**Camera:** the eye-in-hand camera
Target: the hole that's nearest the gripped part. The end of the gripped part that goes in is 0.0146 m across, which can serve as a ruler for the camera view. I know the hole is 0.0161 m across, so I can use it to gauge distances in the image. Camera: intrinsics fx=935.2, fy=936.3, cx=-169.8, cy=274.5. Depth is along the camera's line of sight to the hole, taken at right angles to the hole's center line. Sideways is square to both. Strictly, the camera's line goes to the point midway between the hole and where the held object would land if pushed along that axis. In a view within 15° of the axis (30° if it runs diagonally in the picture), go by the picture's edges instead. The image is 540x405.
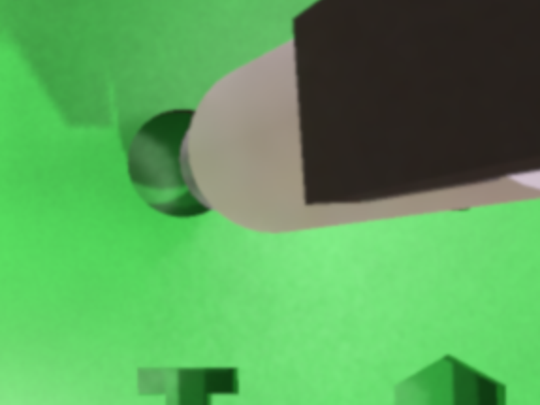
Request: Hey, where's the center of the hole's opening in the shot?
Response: (182, 163)

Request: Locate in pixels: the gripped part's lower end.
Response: (231, 160)

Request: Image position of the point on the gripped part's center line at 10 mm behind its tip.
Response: (267, 149)

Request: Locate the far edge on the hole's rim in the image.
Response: (232, 139)

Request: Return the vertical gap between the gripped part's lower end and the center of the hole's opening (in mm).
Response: 10.6

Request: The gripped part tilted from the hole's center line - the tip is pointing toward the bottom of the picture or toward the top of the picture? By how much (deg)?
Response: 3° up

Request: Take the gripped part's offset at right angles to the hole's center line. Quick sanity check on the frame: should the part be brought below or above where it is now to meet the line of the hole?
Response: Above

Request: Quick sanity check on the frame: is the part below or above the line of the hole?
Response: Below

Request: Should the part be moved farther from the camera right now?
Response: No

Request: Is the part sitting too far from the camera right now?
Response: Yes
